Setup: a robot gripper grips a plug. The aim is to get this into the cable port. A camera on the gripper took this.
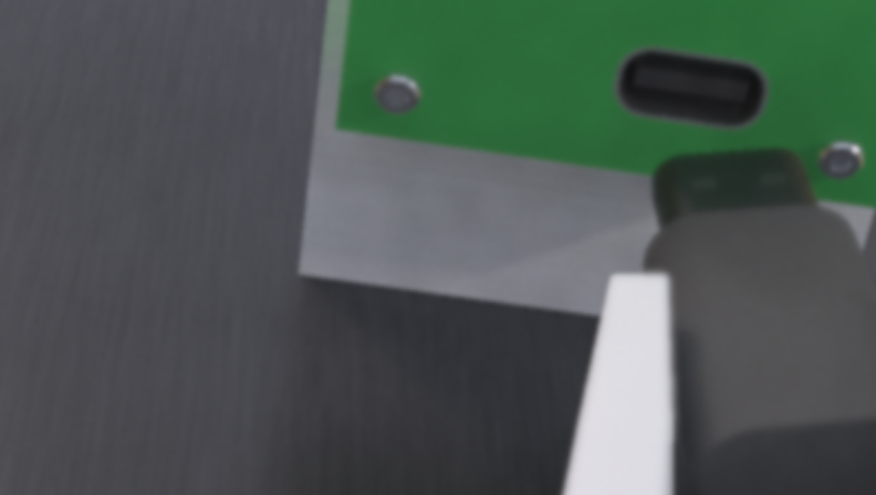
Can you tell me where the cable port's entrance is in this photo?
(691, 88)
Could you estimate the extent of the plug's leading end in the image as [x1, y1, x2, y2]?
[650, 146, 803, 214]
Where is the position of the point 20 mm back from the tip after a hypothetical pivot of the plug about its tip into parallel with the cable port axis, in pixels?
(741, 326)
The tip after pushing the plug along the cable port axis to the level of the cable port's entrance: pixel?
(718, 81)
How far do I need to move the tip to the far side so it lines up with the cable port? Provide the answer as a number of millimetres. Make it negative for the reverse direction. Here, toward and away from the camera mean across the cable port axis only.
0.6
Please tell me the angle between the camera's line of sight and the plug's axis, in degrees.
37°
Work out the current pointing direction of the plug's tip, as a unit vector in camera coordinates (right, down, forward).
[-0.13, -0.53, 0.84]
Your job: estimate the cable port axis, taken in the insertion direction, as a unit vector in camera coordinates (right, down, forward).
[0.00, -0.52, 0.86]
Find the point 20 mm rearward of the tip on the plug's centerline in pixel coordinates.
(772, 329)
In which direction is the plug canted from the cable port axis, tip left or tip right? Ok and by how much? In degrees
left, 7°
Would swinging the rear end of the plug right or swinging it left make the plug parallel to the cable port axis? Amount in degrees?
left, 7°
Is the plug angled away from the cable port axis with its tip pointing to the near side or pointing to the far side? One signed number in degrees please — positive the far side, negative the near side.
-2
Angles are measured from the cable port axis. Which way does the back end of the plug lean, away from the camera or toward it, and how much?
Away from the camera, 2 degrees.
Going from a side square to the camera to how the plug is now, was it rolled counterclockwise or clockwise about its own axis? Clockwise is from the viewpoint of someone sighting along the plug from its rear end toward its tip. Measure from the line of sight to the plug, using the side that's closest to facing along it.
clockwise
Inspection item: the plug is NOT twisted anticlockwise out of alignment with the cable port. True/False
False
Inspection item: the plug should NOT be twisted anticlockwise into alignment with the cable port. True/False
True
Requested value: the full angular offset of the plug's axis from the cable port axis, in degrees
7°
